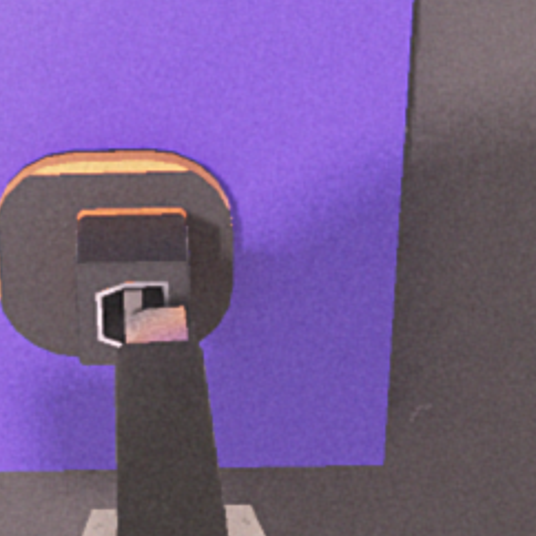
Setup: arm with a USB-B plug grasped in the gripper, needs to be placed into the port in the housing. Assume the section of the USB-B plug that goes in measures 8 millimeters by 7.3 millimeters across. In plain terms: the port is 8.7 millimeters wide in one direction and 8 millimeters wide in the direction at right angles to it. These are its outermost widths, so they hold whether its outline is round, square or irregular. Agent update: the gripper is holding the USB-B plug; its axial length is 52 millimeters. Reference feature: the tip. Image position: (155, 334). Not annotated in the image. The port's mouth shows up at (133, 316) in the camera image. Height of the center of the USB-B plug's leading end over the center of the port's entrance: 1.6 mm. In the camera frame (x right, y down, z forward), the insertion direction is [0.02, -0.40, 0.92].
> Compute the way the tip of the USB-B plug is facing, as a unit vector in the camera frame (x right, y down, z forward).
[0.00, -0.40, 0.92]
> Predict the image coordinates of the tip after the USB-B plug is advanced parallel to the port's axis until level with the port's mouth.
(155, 327)
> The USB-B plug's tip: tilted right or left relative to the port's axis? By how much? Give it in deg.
left, 1 deg
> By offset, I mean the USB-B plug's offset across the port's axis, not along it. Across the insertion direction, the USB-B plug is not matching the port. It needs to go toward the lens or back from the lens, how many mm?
Toward the lens, 1.8 mm.
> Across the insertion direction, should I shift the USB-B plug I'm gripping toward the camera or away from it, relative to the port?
I should shift it toward the camera.
